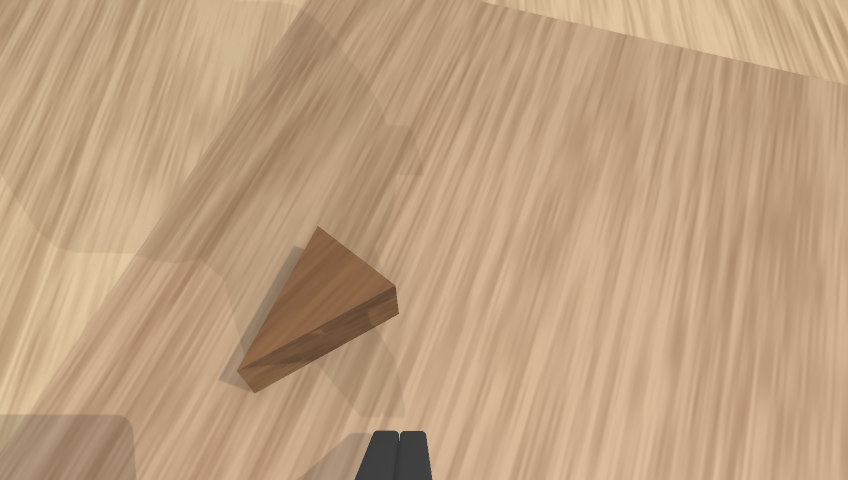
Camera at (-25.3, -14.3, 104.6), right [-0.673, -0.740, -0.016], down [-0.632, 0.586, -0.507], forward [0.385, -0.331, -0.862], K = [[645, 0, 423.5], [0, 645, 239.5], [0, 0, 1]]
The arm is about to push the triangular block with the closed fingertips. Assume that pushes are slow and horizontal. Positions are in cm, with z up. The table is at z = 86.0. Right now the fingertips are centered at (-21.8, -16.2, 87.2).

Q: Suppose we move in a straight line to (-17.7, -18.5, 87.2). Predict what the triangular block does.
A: It slides, and turns counterclockwise by about 30° (seen from above).

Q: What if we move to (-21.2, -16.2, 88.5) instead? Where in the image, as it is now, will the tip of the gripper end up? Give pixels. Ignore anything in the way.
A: (379, 417)

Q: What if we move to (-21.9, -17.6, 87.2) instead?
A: (441, 414)
